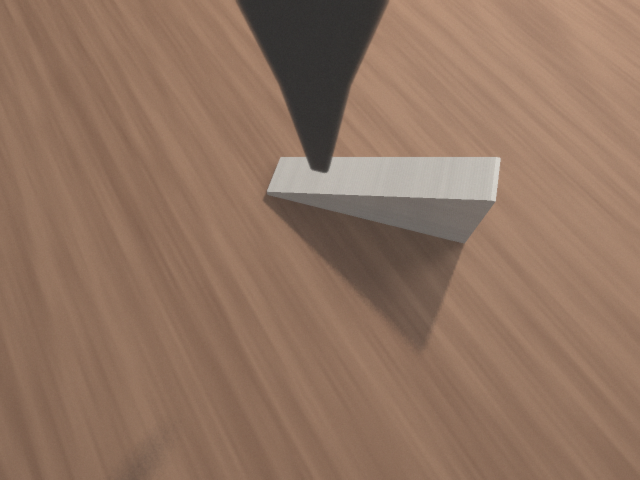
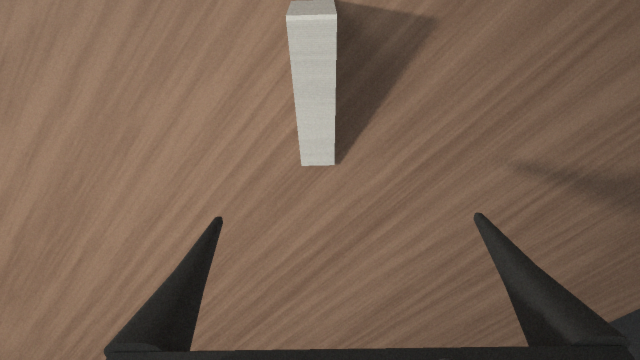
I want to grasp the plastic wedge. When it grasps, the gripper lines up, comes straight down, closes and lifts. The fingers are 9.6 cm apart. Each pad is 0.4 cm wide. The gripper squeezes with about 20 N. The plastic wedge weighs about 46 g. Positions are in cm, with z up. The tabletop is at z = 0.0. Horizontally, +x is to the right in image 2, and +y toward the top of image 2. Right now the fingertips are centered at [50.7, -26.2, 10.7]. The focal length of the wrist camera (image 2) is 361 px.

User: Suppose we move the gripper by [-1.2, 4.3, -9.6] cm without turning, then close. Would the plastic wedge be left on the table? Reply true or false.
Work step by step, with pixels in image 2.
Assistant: Open fingertips: [226, 40] and [406, 37]
Their height above the table: 1.2 cm
Way in: clear.
The fingers overlap it by 2.4 cm from their tips.
Width at the pads: 2.2 cm
Once gripped, the pads press on it head-on.
Weight: about 46 g
Center of mass: [314, 76], 2.0 cm horizontally from the middle of where it's gripped
The pads can hold that.
Answer: false

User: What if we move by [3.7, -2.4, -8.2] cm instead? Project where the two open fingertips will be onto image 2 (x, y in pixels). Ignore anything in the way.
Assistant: [319, 160] and [477, 157]

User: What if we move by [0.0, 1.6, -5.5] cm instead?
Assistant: [242, 119] and [441, 116]

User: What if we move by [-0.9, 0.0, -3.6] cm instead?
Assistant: [219, 168] and [426, 165]

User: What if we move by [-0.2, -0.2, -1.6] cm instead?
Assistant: [226, 199] and [454, 195]
